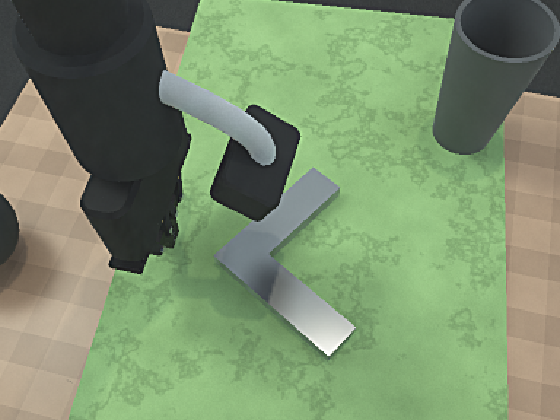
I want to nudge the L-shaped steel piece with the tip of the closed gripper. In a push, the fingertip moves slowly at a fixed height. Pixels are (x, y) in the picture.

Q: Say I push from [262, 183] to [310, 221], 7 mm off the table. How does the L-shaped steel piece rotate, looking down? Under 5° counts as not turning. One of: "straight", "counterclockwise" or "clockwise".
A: clockwise
